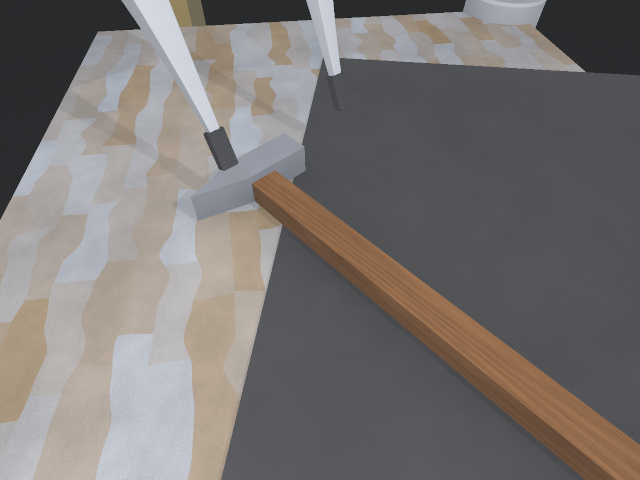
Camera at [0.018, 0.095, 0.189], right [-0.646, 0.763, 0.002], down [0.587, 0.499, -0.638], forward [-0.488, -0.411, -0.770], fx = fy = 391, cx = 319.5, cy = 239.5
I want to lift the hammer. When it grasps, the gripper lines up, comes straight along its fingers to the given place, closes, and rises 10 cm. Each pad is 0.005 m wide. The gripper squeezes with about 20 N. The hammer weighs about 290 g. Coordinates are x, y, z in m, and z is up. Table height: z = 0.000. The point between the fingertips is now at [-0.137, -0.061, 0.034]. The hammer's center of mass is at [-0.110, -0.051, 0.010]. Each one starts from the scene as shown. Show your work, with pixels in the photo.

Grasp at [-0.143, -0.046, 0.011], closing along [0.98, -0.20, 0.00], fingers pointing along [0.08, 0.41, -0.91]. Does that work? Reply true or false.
Open fingertips: [262, 193] and [360, 144]
Their height above the table: 0.011 m
Way in: a finger hits the hammer at [240, 180].
Answer: false

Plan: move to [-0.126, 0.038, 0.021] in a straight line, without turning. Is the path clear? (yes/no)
Path of the gripper's tip: [290, 134] to [406, 230]
Height above the table: 0.034 m to 0.021 m
Nothing is in the way.
Answer: yes
